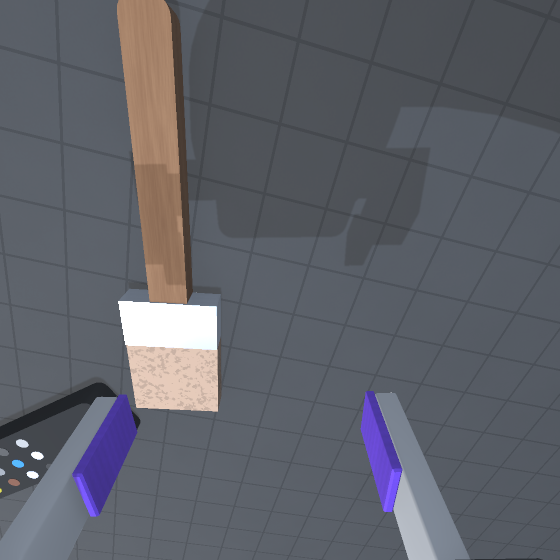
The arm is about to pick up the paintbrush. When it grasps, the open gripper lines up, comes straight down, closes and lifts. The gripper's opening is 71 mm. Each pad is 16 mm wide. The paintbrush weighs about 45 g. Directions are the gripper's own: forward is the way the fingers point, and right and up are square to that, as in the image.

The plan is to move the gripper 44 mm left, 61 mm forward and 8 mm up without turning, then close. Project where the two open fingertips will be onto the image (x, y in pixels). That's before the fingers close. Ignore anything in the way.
[87, 298] and [239, 296]

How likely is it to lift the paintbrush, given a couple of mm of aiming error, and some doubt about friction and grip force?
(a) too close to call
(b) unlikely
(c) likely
b

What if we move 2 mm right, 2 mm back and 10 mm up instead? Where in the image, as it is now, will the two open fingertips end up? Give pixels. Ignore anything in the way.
[129, 394] and [373, 390]

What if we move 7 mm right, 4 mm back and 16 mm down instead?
[159, 459] and [381, 456]

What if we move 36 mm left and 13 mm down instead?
[30, 443] and [248, 440]
